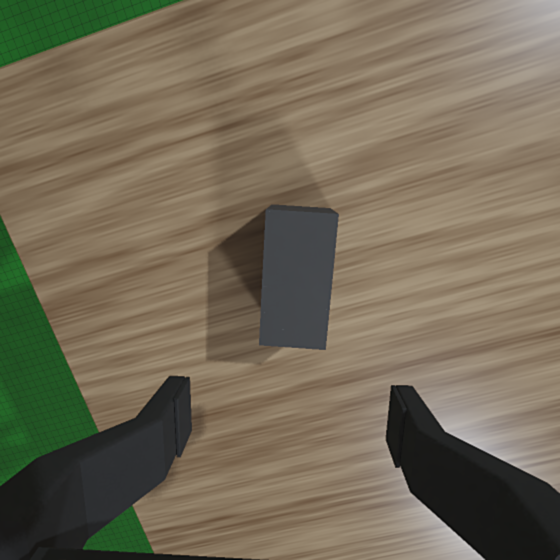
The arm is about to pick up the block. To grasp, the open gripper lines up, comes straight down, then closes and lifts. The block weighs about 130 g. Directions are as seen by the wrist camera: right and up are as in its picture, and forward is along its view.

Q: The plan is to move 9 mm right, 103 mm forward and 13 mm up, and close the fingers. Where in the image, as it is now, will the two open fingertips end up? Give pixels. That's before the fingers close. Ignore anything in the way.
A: [243, 330] and [357, 335]

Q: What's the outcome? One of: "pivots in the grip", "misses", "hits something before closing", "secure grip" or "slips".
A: secure grip

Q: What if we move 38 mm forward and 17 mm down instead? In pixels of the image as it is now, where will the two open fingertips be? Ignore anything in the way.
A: [209, 413] and [364, 420]

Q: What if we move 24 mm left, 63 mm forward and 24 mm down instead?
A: [173, 410] and [309, 416]

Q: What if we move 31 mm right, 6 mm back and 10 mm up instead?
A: [275, 381] and [482, 390]

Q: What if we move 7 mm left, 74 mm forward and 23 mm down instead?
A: [208, 403] and [337, 408]
